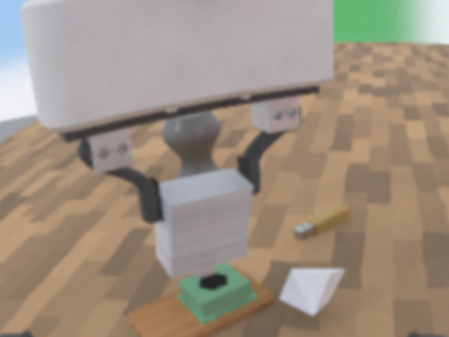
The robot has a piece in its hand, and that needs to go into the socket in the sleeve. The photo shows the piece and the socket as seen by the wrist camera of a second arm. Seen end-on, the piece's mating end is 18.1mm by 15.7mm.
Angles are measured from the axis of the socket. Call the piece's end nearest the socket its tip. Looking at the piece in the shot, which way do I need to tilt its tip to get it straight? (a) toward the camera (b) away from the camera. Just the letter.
a
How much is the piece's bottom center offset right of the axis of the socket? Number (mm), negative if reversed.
-5.0
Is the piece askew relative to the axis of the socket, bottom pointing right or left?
left
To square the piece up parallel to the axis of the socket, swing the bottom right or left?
right
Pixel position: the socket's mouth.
(213, 281)
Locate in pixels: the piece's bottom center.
(201, 267)
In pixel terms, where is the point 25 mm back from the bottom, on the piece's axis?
(202, 229)
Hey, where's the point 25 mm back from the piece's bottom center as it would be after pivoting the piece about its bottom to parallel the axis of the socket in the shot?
(193, 226)
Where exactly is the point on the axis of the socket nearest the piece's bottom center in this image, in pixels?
(210, 264)
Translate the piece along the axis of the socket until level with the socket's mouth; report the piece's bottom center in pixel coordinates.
(204, 284)
